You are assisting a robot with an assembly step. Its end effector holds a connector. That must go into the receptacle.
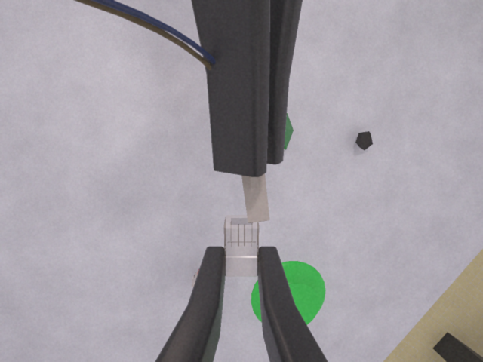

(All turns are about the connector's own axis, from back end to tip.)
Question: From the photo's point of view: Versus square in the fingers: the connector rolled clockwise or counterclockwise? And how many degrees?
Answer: counterclockwise, 30.0°
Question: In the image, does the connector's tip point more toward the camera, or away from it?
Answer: away
